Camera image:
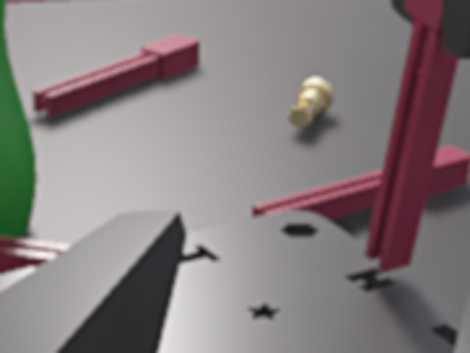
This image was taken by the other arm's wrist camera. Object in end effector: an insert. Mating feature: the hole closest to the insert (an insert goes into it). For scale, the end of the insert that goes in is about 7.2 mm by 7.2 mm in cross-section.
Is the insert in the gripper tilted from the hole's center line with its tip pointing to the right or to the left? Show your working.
Tip at [387, 260]
50 mm back along its center line: [434, 52]
If it were straight, that would be at [411, 37]
The difference has a component of 22.9 px to the right
At about 5.18 px/mm, that's 22.9 / 5.18 = 4.4 mm
Its tail end leans asin(4.4 / 50) = 5° that way, so its tip points to the left
Final answer: Left
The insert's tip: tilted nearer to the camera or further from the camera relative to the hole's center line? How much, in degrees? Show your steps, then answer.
If it were straight, the insert would be seen about 62° from end-on
It's seen about 55° from end-on
Its tail end leans 62 - 55 = 7° nearer to the camera, so its tip points further from the camera
Final answer: 7 degrees further
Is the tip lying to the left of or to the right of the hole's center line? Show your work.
Tip at [387, 260], hole at [370, 279]
Gap along the axis ≈ 3.5 mm
Pushed straight in, it lands at [385, 274]
Its miss has a component of 14.5 px to the right
Scale that way ≈ 4.73 px/mm
Offset = 14.5 / 4.73 = 3.1 mm
Final answer: Right
